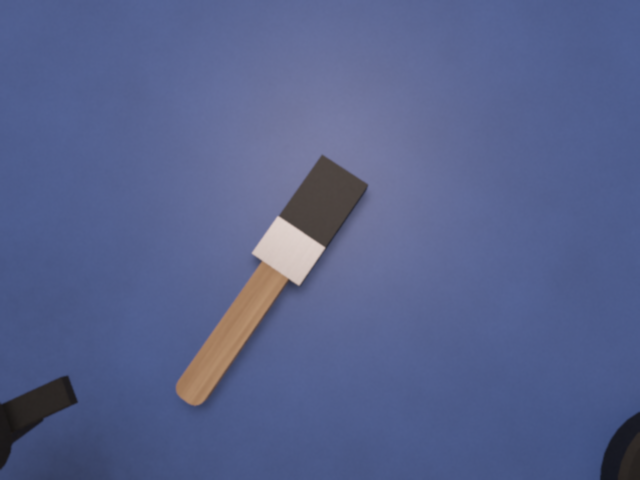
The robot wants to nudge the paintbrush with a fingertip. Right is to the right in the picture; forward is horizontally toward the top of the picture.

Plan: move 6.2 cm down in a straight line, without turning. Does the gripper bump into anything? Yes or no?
Yes
